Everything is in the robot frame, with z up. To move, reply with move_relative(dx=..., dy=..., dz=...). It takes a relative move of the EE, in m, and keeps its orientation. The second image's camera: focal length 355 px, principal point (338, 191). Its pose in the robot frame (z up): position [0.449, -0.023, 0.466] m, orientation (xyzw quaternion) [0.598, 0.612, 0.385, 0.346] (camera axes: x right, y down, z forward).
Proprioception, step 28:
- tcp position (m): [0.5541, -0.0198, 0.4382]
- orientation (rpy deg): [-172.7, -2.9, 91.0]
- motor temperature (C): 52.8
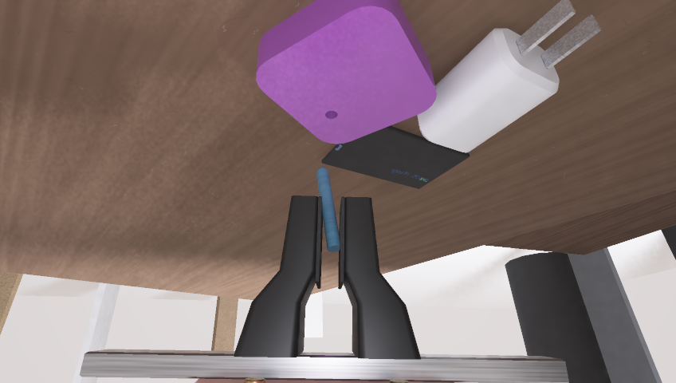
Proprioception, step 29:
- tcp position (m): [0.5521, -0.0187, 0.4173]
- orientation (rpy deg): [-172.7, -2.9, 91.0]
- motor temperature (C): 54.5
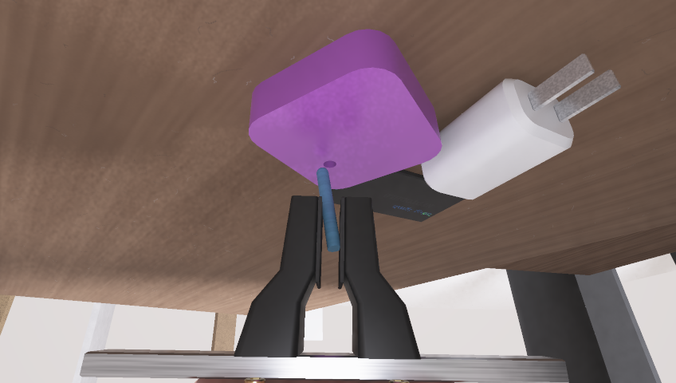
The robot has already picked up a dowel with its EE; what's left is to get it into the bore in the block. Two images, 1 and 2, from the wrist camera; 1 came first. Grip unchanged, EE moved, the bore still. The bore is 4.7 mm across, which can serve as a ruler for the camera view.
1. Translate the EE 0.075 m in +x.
move_relative(dx=0.0750, dy=0.0000, dz=0.0000)
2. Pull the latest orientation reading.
[-172.7, -2.9, 91.0]
